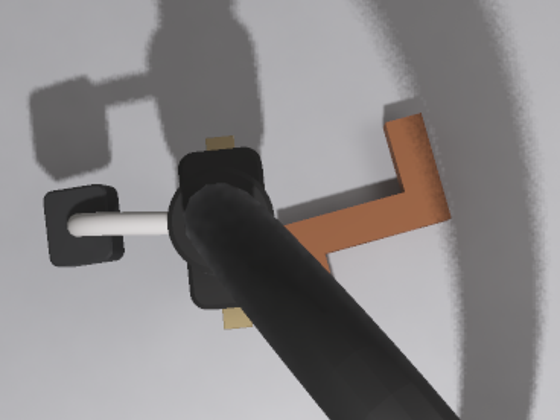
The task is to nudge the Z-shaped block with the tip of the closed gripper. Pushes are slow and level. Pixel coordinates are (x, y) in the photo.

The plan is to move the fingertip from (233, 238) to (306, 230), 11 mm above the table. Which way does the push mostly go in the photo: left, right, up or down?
right

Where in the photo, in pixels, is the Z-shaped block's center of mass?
(364, 223)

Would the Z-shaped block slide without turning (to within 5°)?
Yes
